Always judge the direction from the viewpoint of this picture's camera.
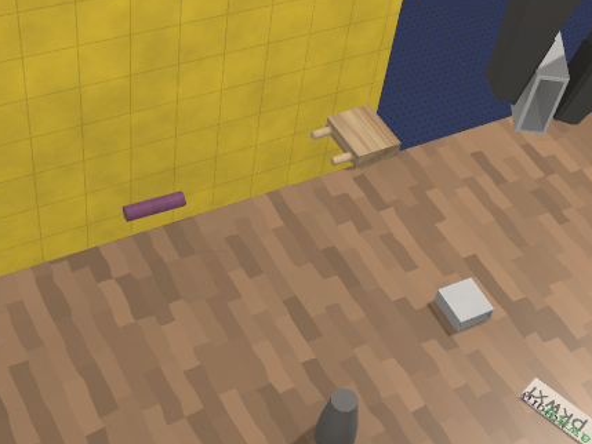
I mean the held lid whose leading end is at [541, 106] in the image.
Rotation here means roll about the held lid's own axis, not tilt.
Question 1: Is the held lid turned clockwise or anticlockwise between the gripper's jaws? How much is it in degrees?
17° anticlockwise
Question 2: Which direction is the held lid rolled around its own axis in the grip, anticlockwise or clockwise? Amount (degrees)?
17° anticlockwise
